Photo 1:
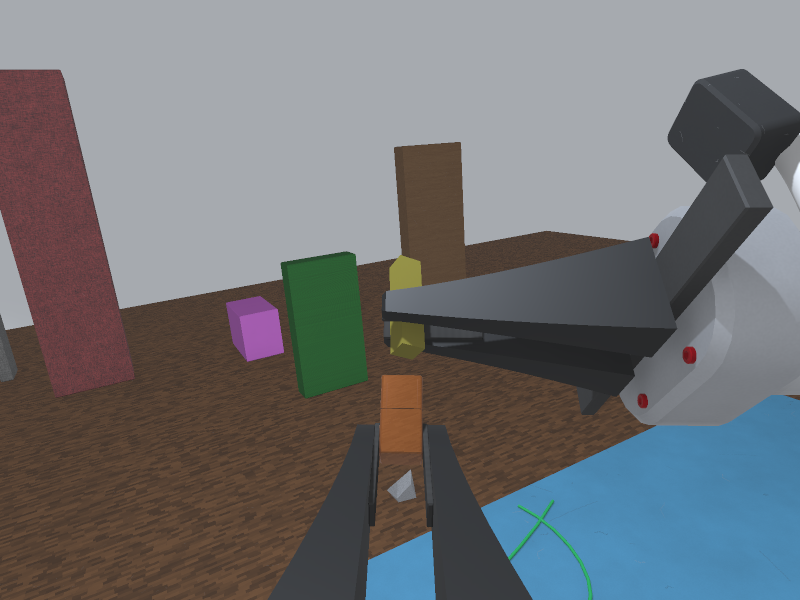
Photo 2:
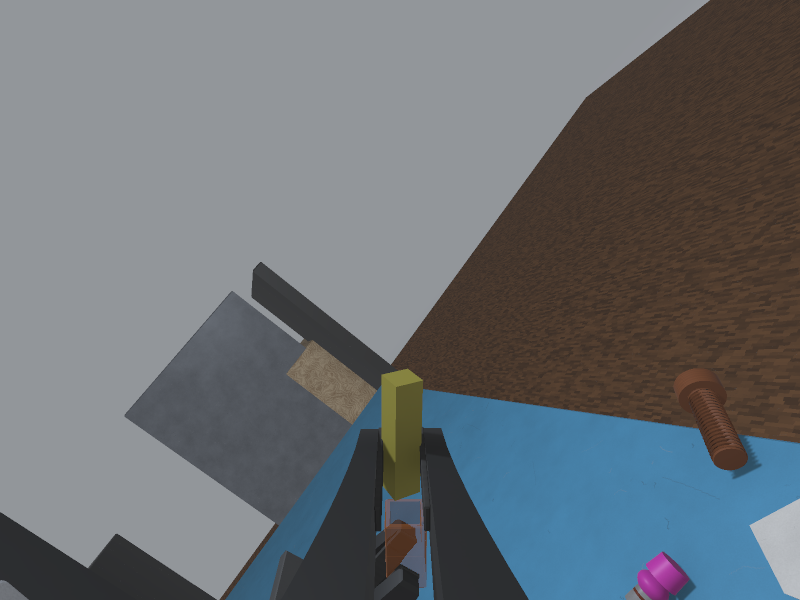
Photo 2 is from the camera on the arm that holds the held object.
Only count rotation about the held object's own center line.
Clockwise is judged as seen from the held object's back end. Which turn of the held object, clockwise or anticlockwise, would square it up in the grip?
clockwise

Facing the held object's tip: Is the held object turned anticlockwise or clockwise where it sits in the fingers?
clockwise

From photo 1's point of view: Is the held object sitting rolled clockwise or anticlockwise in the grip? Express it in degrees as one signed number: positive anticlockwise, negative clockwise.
-29

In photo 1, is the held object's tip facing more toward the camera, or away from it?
toward

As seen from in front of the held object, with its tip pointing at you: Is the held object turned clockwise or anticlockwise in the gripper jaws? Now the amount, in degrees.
clockwise, 29°
